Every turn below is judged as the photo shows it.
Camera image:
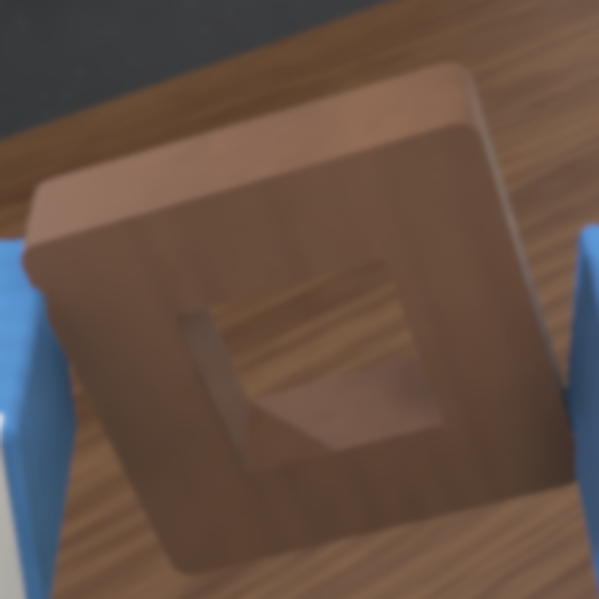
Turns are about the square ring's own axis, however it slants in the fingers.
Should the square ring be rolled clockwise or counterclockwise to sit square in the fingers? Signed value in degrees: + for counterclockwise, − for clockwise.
-17

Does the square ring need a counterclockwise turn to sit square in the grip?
no
